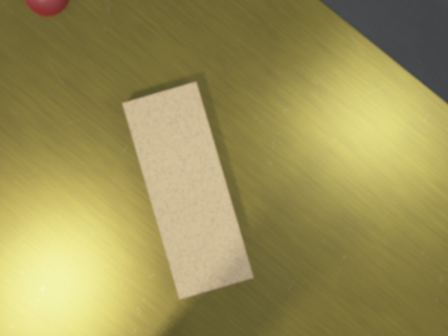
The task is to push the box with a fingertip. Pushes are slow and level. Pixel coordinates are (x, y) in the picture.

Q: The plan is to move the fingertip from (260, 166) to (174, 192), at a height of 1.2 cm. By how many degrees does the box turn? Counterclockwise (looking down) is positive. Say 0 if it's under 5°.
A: 0
